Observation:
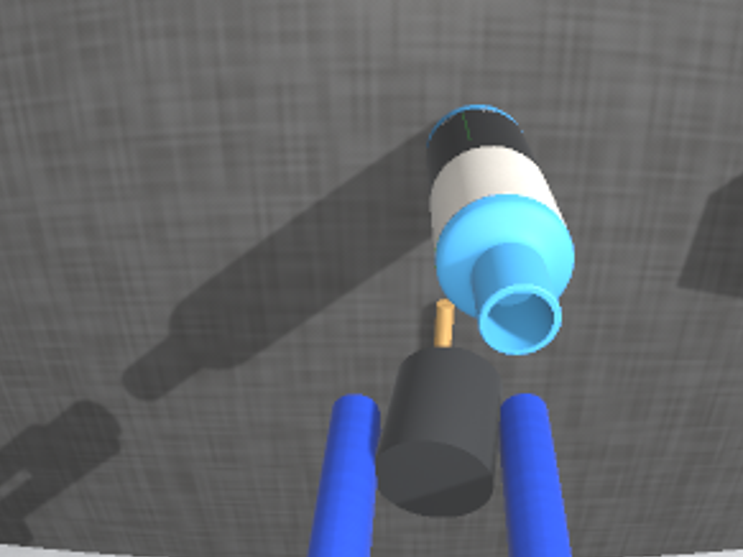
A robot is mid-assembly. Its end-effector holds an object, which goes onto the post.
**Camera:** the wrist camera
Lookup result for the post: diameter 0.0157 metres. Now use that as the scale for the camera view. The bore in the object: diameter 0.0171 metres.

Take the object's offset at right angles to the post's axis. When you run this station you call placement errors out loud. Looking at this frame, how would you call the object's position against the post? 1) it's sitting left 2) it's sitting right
1

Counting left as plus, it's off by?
15.0 mm

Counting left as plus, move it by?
-15.0 mm

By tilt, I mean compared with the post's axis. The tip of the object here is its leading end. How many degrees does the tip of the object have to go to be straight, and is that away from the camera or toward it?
4°, away from the camera

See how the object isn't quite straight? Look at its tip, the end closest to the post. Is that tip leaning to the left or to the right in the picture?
Right

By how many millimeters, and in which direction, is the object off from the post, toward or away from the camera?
7.8 mm away from the camera
